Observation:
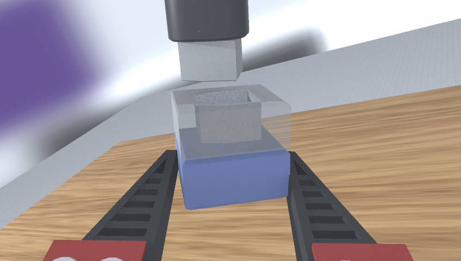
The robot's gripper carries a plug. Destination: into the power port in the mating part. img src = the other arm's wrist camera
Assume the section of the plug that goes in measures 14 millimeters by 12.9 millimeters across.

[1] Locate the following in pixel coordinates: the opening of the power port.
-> (225, 97)

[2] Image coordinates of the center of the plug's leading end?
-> (212, 76)

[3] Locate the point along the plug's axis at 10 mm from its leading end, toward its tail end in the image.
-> (209, 35)

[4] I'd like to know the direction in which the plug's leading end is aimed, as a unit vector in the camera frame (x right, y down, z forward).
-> [0.06, 0.94, 0.34]

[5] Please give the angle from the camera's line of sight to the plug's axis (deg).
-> 78.8°

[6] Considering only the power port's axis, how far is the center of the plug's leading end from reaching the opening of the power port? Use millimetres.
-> 4.6 mm

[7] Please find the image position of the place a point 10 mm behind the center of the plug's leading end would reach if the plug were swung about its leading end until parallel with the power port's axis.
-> (210, 35)

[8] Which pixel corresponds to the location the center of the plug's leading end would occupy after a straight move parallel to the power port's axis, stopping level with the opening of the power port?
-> (213, 94)

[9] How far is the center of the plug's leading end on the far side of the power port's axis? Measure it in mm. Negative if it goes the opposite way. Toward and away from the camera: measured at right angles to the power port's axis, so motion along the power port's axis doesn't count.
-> 3.8

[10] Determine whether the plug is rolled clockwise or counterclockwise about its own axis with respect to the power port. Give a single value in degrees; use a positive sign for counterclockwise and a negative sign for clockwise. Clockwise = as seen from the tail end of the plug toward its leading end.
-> -19.5

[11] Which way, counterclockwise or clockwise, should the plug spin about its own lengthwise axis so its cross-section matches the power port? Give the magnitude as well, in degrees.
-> Counterclockwise, 19.5°

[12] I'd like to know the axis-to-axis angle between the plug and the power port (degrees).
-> 1.5°
